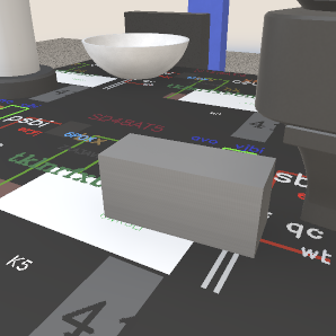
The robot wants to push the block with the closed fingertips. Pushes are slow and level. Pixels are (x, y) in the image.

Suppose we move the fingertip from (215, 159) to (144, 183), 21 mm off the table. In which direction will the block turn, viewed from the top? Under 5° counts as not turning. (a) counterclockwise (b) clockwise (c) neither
a
